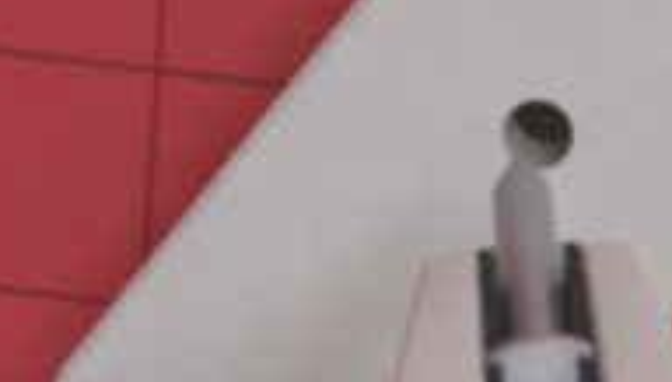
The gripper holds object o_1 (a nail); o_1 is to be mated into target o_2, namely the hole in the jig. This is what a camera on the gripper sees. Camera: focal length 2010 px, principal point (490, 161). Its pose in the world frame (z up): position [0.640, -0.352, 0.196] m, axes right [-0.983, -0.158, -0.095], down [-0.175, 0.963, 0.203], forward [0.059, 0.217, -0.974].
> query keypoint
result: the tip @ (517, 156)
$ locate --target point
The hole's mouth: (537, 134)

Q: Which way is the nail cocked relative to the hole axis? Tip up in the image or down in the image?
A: up
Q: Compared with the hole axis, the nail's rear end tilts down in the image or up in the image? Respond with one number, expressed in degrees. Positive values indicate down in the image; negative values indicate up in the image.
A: 15
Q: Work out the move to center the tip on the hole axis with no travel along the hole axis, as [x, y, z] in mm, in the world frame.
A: [-0.9, 0.1, 0.0]
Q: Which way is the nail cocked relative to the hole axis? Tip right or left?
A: left
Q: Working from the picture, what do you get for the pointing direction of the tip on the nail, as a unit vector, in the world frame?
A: [0.16, -0.23, -0.96]
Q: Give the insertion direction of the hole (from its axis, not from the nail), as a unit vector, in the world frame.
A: [0.00, 0.00, -1.00]
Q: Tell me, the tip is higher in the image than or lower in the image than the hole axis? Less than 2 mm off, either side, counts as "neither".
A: neither
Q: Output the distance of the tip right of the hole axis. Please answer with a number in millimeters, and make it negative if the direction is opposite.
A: -0.9
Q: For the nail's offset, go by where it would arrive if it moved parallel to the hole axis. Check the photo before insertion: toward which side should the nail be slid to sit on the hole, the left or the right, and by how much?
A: The right, 0.9 mm
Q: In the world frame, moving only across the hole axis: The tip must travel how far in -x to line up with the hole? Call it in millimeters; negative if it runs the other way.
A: 0.9
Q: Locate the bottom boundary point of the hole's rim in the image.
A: (537, 170)
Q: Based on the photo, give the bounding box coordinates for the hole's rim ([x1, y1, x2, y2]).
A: [501, 98, 574, 170]
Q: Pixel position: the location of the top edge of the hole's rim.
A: (537, 98)
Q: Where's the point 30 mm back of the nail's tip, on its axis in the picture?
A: (536, 341)
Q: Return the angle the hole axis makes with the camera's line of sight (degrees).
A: 12°
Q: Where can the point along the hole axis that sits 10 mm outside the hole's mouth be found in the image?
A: (529, 157)
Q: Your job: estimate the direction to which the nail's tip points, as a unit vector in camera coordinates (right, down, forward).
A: [-0.03, -0.45, 0.89]
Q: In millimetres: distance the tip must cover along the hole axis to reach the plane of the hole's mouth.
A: Hard to tell from nearly end-on: probably 2 to 22 mm. A side view would help.
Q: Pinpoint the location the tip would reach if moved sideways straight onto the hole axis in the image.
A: (528, 159)
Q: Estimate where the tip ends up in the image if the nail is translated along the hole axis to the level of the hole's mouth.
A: (527, 131)
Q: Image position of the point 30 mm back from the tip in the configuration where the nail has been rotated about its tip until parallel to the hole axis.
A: (483, 241)
